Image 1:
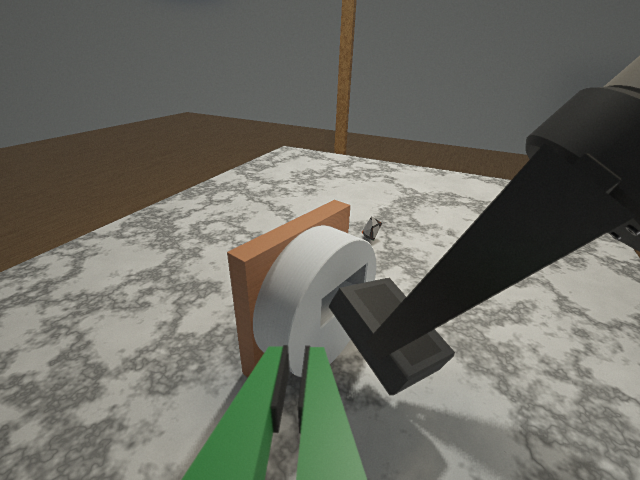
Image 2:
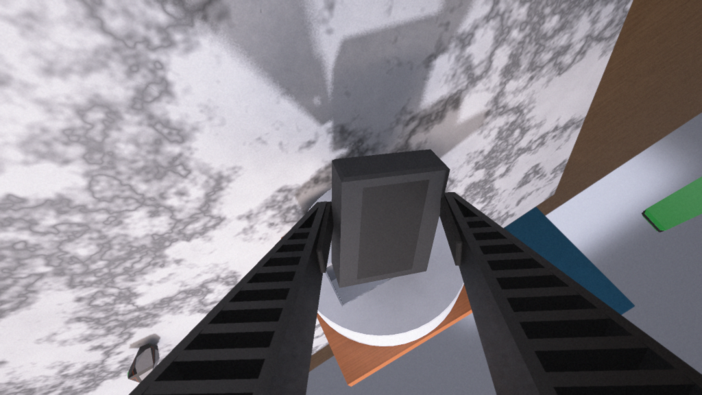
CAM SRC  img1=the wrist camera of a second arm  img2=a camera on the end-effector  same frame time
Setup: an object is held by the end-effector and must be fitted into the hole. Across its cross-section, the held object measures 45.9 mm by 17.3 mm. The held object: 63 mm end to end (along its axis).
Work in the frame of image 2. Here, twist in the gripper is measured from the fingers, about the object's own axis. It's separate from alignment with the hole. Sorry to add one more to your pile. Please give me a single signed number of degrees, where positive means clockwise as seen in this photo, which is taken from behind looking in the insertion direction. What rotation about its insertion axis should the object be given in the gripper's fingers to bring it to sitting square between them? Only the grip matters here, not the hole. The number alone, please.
18
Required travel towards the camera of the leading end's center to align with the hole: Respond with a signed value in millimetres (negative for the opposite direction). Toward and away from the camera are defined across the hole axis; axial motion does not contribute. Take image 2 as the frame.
-7.2
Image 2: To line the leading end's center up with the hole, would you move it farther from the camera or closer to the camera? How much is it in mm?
farther, 7.2 mm
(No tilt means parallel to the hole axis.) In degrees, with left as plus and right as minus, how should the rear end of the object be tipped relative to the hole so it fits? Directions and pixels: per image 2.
+11°
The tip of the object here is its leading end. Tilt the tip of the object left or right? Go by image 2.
Right
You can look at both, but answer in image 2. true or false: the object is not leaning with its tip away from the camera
true
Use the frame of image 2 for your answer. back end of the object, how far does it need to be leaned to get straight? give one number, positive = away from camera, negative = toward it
-22°
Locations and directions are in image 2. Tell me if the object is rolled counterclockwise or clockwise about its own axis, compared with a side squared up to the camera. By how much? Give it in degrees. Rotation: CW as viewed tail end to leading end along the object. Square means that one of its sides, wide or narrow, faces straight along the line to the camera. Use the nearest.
counterclockwise, 24°
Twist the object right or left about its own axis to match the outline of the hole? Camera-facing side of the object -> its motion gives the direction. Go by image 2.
right
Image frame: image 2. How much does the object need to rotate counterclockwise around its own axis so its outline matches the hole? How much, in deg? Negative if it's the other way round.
11
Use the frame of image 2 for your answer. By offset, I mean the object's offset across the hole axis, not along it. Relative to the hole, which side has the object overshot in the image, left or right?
Right
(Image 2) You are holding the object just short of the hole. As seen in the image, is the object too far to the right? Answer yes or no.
Yes
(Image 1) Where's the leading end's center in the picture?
(359, 290)
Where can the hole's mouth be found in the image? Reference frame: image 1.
(345, 293)
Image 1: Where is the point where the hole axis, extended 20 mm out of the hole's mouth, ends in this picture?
(371, 306)
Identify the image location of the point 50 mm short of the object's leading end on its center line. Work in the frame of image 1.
(409, 354)
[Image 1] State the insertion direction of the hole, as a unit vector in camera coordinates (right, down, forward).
[-0.78, -0.33, 0.52]
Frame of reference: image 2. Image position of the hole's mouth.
(374, 262)
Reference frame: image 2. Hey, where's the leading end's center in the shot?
(378, 268)
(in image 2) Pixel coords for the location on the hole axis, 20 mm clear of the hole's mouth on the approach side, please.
(372, 248)
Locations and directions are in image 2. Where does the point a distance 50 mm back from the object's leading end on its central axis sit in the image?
(387, 188)
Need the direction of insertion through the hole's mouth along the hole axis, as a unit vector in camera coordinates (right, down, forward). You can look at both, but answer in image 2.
[0.12, 0.52, 0.84]
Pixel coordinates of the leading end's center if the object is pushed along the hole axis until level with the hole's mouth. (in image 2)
(379, 274)
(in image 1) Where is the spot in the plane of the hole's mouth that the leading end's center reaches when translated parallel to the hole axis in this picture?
(347, 284)
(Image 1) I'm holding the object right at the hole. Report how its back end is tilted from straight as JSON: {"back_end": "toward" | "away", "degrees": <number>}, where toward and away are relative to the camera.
{"back_end": "toward", "degrees": 3}
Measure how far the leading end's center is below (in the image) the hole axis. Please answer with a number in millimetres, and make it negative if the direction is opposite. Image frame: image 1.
-6.2
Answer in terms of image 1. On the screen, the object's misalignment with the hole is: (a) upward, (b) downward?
(a) upward
